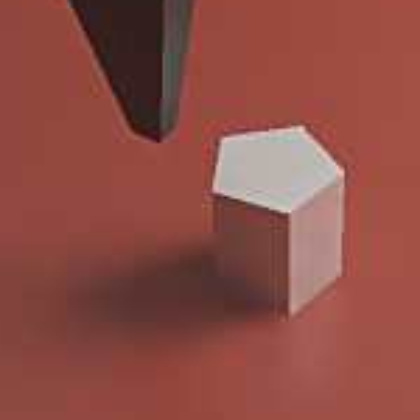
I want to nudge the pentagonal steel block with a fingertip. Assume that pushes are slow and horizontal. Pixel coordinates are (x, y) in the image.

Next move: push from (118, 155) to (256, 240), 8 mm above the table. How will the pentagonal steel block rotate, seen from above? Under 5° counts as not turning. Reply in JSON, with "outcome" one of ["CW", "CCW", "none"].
{"outcome": "none"}
